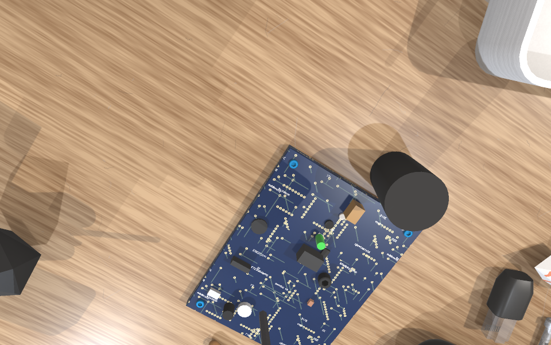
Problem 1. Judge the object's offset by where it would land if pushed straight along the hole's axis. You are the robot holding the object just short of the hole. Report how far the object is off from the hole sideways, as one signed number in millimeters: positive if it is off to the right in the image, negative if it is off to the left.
-27.0 mm
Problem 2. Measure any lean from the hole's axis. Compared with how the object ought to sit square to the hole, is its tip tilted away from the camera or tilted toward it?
Away from the camera
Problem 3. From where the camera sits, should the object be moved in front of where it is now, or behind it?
behind
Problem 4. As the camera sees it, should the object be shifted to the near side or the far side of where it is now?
the far side
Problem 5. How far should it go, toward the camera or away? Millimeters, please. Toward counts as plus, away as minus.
-22.2 mm
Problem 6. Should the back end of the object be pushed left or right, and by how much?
Left, 5.1°
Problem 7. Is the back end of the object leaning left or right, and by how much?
Right, 5.1°
